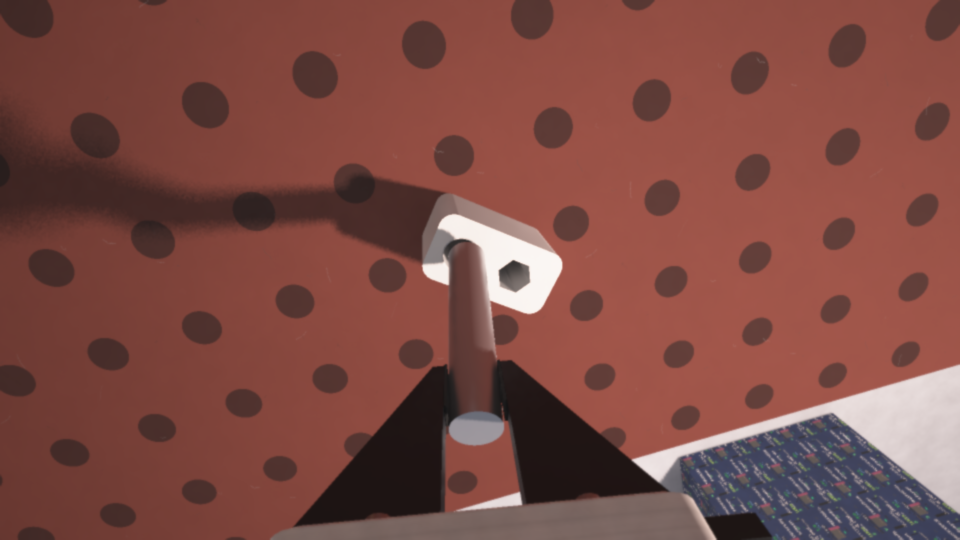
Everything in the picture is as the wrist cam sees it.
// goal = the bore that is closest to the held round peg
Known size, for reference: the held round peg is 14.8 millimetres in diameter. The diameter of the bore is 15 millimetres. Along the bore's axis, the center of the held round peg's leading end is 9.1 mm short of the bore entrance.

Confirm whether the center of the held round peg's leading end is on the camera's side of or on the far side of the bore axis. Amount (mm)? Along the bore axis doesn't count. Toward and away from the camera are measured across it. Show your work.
Tip at (466, 257), bore at (461, 256)
Gap along the axis ≈ 9.1 mm
Pushed straight in, it lands at (464, 250)
Its miss has a component of 5.0 px towards the camera
Scale that way ≈ 2.23 px/mm
Offset = 5.0 / 2.23 = 2.2 mm
Answer: Camera's side, 2.2 mm
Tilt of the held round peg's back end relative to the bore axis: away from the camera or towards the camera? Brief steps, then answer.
If it were straight, the held round peg would be seen about 20° from end-on
It's seen about 35° from end-on
Its back end leans 35 - 20 = 15° away from the camera, so its tip points towards the camera
Answer: Away
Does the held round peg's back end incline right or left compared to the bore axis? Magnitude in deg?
Left, 6°
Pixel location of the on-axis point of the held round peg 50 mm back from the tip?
(471, 347)
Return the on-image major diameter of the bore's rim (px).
36 px
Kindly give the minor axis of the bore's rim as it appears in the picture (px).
33 px
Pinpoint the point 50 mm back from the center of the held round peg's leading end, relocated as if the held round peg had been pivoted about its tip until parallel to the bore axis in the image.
(481, 312)
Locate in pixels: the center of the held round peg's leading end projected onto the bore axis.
(462, 263)
